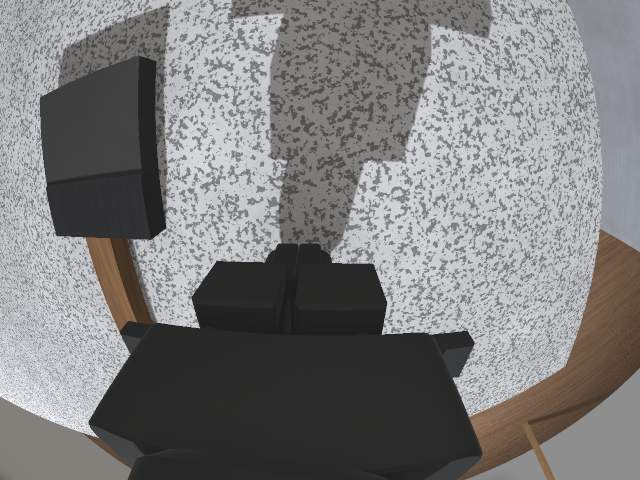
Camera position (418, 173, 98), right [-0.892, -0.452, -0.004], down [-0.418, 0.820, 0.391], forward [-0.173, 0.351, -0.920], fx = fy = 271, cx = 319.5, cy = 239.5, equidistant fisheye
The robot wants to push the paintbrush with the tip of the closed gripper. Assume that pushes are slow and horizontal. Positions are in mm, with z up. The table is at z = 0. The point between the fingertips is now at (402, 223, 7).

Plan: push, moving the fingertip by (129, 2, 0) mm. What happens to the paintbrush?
It slides, and turns counterclockwise by about 35° (seen from above).

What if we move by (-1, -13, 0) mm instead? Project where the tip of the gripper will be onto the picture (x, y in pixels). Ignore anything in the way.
(316, 247)

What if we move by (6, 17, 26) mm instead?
(257, 342)

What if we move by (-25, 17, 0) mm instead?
(335, 326)
